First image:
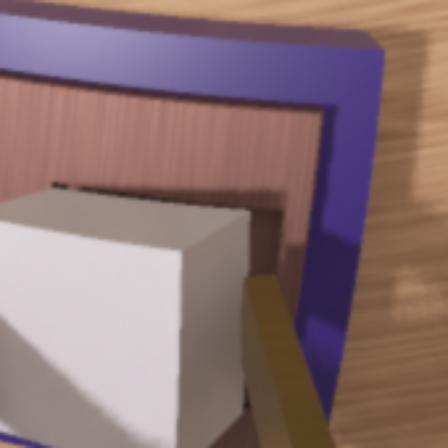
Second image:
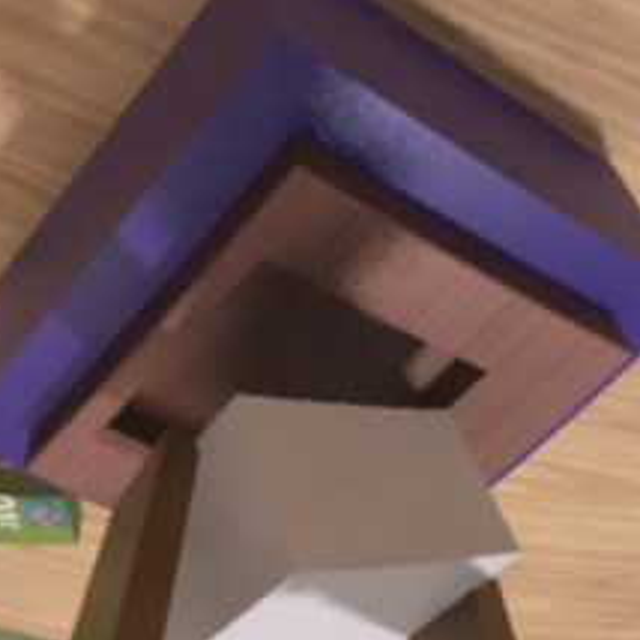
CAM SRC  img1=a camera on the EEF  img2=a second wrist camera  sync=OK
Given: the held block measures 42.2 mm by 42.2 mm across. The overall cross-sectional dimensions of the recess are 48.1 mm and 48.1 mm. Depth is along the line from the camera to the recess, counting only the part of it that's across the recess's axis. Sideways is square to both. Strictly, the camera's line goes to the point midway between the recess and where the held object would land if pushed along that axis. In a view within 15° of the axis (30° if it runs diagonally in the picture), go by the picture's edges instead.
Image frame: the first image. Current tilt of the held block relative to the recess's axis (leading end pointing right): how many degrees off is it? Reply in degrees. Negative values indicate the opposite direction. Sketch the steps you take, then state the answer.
Leading end at (144, 300)
20 mm back along its center line: (90, 331)
If it were straight, that would be at (124, 341)
The difference has a component of 34.6 px left
At about 5.75 px/mm, that's 34.6 / 5.75 = 6.0 mm
Its tail end leans asin(6.0 / 20) = 17° that way, so its leading end points right
Answer: 17
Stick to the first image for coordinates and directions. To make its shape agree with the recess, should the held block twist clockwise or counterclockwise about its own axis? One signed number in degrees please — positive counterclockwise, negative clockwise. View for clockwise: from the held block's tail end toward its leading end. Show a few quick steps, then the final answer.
Across its leading end, its midline runs from (143, 392) to (146, 200)
Matched to the recess, that would run from (132, 389) to (156, 201)
So it's rolled about 6° counterclockwise
Answer: -6
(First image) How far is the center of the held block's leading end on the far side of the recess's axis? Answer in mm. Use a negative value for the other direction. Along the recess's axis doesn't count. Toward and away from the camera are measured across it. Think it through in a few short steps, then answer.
The first image: leading end at (144, 300), recess at (153, 301)
The second image: leading end at (281, 474), recess at (295, 405)
Let g be the gap along the axis, d the offset away from the first image's camera, and s the offset to the right in the first image
s ≈ -1.7 mm
In the first image it looks 0.3 mm out along the axis: 0.42 g + 0.91 d + 0.01 s = 0.3
In the second image it looks 11.8 mm out along the axis: 0.72 g - 0.38 d - 0.57 s = 11.8
Solving: g = 12.2 mm, d = -5.3 mm
Answer: -5.3
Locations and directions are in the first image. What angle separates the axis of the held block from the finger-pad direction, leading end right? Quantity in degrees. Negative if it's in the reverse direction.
30
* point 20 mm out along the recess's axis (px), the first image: (135, 340)
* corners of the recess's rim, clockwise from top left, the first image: (51, 181), (283, 210), (253, 409), (33, 375)
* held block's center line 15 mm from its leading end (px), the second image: (309, 550)
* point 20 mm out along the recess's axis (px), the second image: (303, 492)
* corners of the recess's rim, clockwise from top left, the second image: (263, 256), (489, 371), (320, 517), (104, 426)
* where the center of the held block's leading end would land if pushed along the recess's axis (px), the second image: (277, 423)
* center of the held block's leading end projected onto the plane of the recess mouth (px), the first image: (155, 278)
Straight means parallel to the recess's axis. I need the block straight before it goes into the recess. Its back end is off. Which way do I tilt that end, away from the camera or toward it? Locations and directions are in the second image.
Toward the camera.
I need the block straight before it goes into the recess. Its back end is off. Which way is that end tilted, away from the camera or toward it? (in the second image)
Away from the camera.
